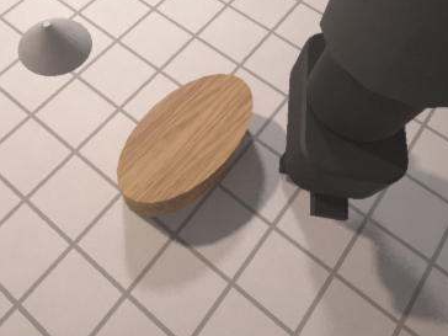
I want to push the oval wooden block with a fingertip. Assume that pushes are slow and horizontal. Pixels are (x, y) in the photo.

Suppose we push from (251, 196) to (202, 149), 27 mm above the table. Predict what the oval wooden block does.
It slides along with almost no turn.
